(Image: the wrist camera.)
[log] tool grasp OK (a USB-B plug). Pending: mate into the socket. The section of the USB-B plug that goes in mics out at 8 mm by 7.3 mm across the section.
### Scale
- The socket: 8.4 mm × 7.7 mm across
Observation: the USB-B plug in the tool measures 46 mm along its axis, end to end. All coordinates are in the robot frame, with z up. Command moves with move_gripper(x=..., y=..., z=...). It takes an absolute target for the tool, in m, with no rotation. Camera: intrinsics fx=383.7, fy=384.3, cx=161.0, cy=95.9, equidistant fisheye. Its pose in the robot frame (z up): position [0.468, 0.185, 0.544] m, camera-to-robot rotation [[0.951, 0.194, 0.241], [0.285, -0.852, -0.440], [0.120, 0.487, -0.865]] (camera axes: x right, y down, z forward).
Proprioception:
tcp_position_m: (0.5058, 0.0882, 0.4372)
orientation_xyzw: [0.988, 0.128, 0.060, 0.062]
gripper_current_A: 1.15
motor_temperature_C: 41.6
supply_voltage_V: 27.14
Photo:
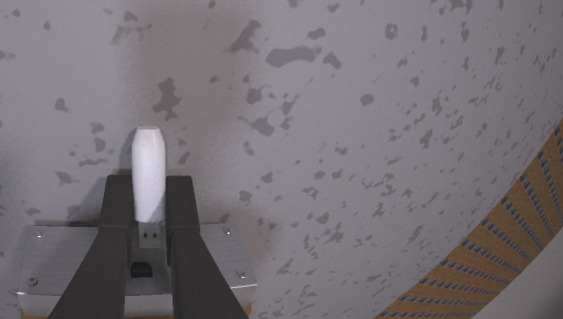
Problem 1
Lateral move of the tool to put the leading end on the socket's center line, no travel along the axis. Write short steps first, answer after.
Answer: Now at (0.5058, 0.0882, 0.4372)
Move by (-0.0037, -0.0008, 0.0067)
x: 0.5058 - 0.0037 = 0.5021
y: 0.0882 - 0.0008 = 0.0874
z: 0.4372 + 0.0067 = 0.4439
Answer: move_gripper(x=0.5021, y=0.0874, z=0.4439)
